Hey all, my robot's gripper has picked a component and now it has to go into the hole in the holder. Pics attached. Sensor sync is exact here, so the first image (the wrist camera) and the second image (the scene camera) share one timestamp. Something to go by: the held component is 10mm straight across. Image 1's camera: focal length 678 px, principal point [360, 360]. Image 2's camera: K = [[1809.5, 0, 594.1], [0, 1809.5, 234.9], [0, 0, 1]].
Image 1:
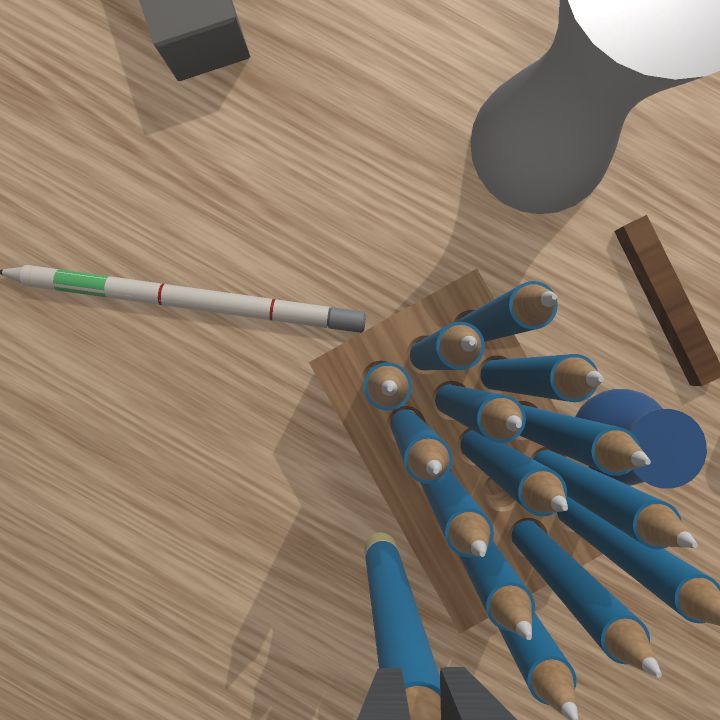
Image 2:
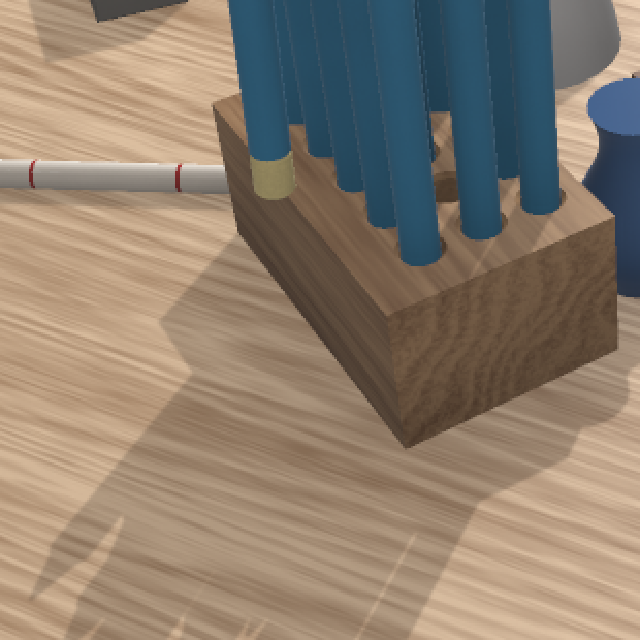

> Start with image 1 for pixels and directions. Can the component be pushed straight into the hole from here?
No. Tilt the component's rear end 2.1 degrees to the left, pivoting on its leading end. Shift the component 41 mm to the right and 15 mm toward the top of the picture. Then push it straight in.
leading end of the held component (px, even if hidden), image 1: [380, 548]
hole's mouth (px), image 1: [502, 491]
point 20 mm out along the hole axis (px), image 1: [515, 503]
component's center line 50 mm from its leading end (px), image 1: [391, 598]
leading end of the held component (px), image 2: [275, 190]
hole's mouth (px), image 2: [447, 187]
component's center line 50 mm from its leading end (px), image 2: [252, 13]
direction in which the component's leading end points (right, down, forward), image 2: [-0.01, 0.78, 0.63]
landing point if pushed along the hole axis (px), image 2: [283, 235]
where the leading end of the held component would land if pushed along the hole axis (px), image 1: [379, 536]
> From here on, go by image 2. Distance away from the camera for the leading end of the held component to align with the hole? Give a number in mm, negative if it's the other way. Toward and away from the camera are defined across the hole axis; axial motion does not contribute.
10
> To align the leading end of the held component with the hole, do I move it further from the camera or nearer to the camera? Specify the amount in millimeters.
further, 10 mm
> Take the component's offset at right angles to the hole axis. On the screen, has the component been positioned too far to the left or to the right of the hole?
It has been positioned too far to the left.
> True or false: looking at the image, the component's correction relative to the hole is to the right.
True
